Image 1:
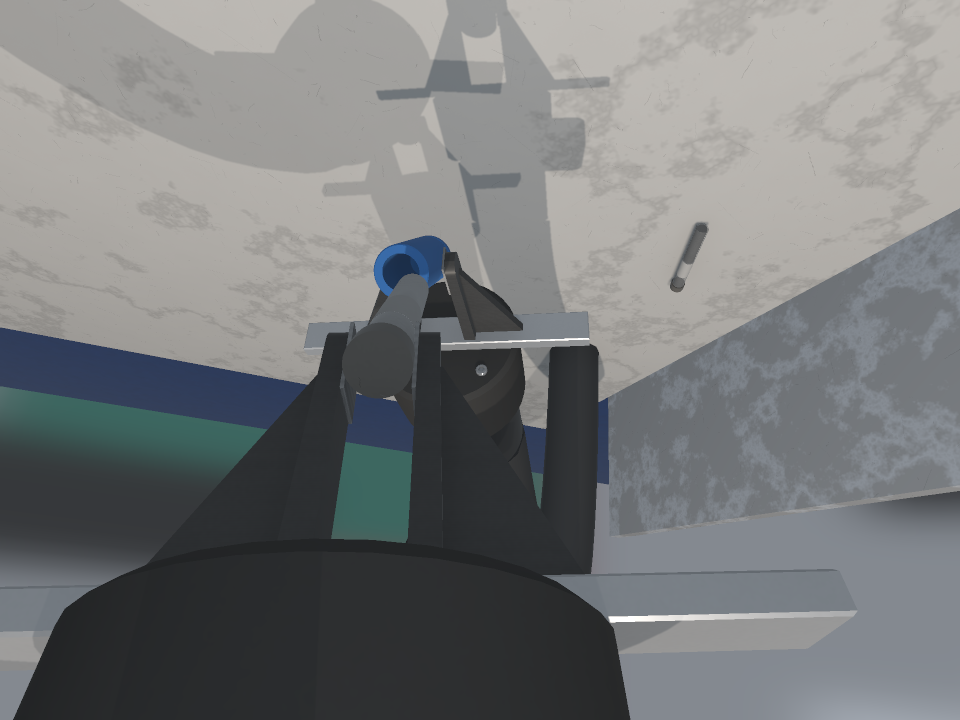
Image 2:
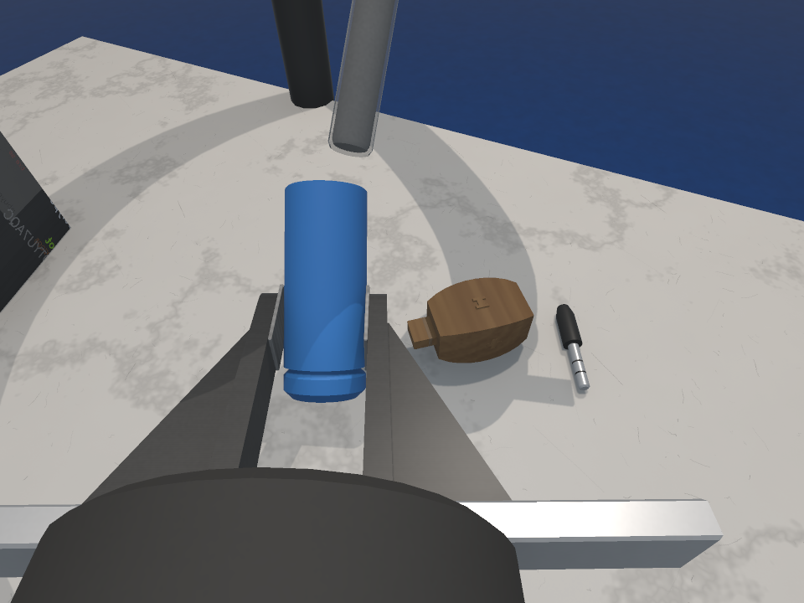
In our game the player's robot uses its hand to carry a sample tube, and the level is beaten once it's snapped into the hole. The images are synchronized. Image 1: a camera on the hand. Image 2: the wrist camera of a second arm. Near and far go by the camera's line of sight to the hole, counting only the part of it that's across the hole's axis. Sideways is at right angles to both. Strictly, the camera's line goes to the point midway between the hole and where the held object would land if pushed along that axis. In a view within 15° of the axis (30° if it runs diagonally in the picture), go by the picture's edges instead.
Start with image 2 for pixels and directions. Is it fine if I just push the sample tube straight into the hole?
Not yet. Tilt the sample tube's rear end 9° left, pivoting on its leading end. Move the sample tube 5.0 mm left and 4.9 mm farther from the camera. Then guide it straight in.
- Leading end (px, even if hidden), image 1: (413, 289)
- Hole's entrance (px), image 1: (400, 272)
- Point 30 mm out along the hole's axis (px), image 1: (373, 285)
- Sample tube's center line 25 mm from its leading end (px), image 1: (406, 302)
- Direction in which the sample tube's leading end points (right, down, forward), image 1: [-0.04, -0.26, 0.96]
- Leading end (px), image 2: (349, 150)
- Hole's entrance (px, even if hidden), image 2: (326, 189)
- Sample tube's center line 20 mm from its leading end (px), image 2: (365, 59)
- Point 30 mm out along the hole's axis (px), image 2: (327, 56)
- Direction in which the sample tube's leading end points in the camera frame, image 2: [-0.17, 0.99, 0.00]
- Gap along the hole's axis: 7.6 mm
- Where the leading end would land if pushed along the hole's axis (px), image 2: (349, 185)
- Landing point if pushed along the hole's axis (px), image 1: (418, 285)
